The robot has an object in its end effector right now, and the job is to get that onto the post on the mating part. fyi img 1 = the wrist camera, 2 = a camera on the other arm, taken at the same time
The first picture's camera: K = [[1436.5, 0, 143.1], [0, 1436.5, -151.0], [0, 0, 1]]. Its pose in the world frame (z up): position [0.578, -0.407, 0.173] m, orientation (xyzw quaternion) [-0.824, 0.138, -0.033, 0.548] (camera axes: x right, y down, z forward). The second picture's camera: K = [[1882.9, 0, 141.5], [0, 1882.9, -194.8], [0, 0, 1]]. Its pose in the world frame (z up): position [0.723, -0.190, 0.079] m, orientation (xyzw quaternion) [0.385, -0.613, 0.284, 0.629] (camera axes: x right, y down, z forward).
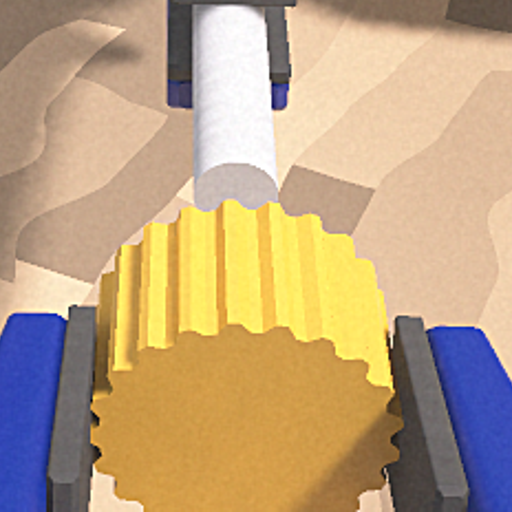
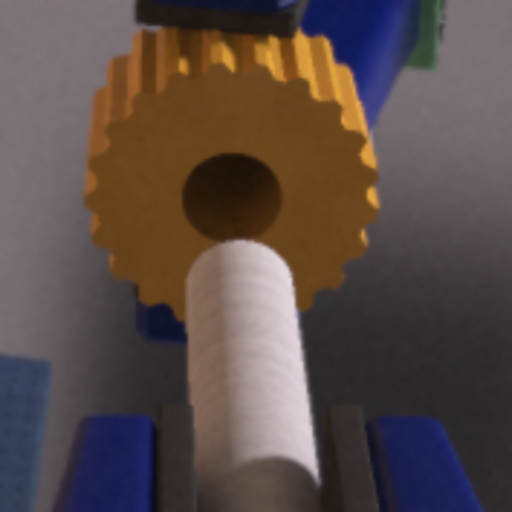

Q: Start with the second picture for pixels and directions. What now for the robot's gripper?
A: It's lined up and straight, so push it straight on.
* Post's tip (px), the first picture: [235, 195]
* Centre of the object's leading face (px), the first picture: [239, 310]
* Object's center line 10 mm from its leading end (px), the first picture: [242, 400]
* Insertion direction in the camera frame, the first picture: [0.03, -0.47, 0.88]
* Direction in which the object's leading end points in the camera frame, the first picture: [0.03, -0.47, 0.88]
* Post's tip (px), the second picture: [239, 288]
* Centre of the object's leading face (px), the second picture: [231, 198]
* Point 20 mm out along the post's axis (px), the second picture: [229, 171]
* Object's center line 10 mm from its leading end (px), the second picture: [227, 146]
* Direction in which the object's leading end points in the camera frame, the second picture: [-0.01, 0.28, -0.96]
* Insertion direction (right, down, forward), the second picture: [-0.01, 0.28, -0.96]
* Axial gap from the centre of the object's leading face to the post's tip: 15.1 mm
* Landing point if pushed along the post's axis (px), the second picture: [239, 288]
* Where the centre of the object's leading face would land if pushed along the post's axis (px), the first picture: [235, 195]
